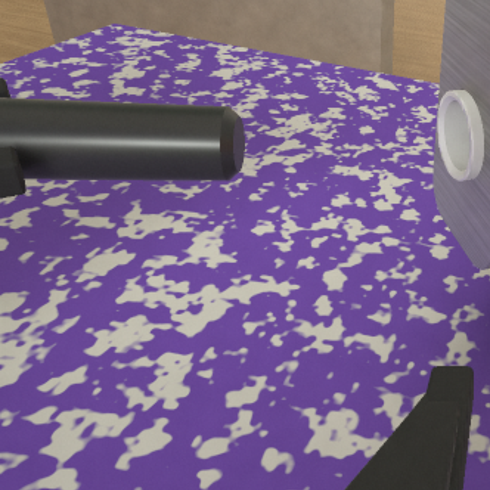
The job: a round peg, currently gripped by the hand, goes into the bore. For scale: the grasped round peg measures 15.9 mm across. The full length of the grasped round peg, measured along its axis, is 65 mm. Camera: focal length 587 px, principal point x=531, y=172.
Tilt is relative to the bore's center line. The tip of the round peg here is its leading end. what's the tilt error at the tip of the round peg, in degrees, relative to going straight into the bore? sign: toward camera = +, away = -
+14°
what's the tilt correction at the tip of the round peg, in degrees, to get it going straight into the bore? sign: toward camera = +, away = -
-14°
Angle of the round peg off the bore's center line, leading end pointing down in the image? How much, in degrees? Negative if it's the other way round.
8
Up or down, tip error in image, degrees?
Down 8°
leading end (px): x=239, y=144
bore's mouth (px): x=453, y=136
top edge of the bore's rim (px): x=449, y=101
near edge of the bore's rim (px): x=467, y=135
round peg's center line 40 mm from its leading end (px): x=15, y=138
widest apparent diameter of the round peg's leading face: 55 px
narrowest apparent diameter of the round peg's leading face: 12 px
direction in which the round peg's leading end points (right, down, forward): [0.96, 0.01, 0.27]
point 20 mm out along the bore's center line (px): x=376, y=144
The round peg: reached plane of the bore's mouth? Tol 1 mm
no
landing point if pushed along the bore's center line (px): x=453, y=123
